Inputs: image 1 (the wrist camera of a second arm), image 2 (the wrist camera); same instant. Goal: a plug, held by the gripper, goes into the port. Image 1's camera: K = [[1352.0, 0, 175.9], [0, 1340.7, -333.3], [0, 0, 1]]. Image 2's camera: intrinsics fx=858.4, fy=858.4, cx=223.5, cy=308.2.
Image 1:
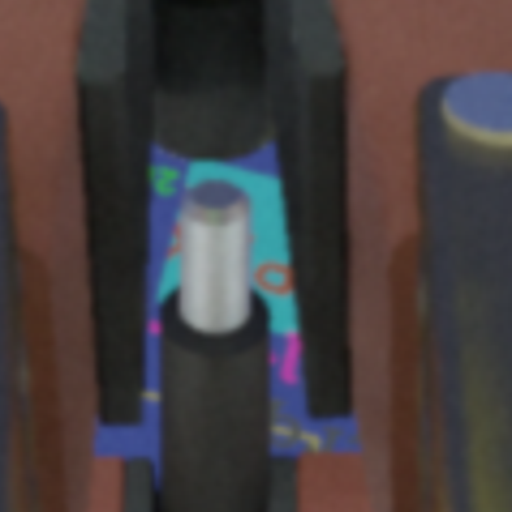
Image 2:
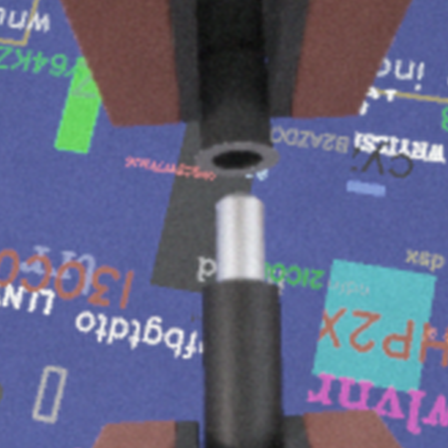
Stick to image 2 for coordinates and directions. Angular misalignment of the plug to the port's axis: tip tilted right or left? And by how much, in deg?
right, 2°
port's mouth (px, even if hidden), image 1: (213, 122)
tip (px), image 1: (215, 193)
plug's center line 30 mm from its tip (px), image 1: (214, 509)
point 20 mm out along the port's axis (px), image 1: (222, 342)
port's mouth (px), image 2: (237, 159)
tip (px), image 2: (239, 198)
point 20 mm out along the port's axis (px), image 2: (247, 322)
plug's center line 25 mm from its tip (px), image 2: (243, 412)
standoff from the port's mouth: 5.4 mm
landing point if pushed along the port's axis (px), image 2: (237, 155)
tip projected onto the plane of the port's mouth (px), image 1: (212, 132)
